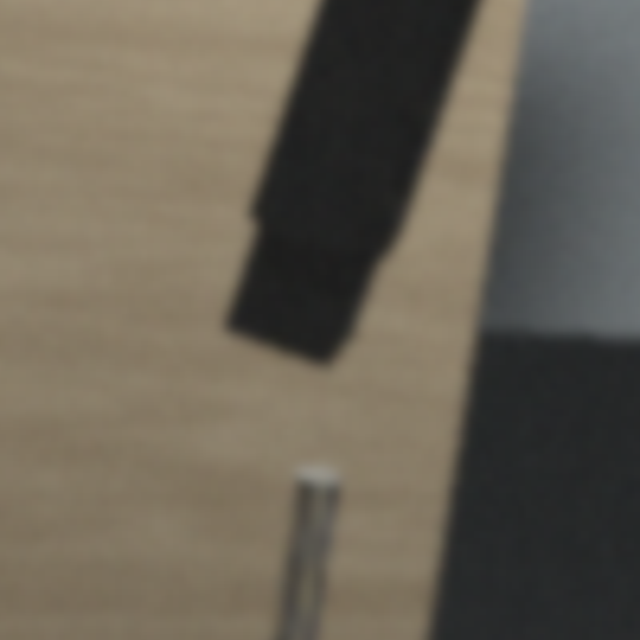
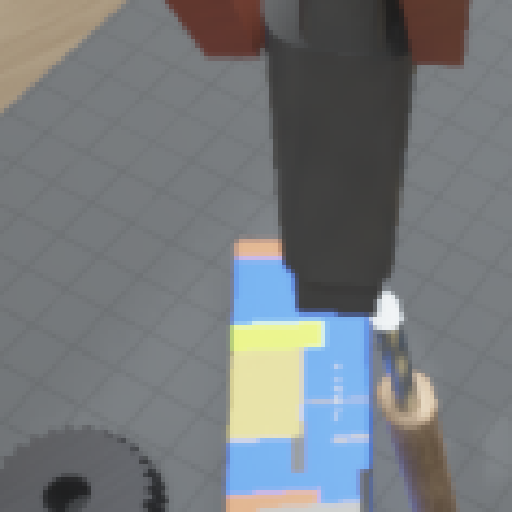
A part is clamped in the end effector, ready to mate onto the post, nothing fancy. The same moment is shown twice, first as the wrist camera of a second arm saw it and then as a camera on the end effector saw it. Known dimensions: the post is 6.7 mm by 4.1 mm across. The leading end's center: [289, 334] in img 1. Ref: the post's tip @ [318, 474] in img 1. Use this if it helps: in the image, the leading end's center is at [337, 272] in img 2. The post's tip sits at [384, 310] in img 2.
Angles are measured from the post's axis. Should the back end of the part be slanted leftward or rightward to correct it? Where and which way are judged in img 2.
It should be slanted leftward.
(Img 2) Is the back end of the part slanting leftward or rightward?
It slants rightward.
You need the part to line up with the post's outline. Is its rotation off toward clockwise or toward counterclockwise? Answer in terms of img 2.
It's off toward clockwise.
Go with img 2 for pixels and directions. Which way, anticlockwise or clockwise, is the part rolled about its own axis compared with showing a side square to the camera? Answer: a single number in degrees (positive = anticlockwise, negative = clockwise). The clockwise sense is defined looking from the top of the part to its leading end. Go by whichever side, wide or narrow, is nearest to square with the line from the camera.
1.5
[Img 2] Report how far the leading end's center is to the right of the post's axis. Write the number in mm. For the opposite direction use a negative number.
-5
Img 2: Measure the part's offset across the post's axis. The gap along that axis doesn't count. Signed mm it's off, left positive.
5 mm
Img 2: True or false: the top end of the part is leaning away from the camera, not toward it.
False
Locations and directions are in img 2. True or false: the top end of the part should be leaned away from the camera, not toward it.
True
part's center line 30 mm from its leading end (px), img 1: [392, 28]
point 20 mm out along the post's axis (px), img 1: [350, 264]
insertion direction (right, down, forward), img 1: [-0.16, 0.98, 0.11]
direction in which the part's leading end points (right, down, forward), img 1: [-0.34, 0.91, 0.22]
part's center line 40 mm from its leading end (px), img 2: [341, 54]
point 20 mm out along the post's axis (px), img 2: [360, 218]
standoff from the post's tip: 13 mm
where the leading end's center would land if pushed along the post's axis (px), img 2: [354, 329]
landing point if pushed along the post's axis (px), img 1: [268, 473]
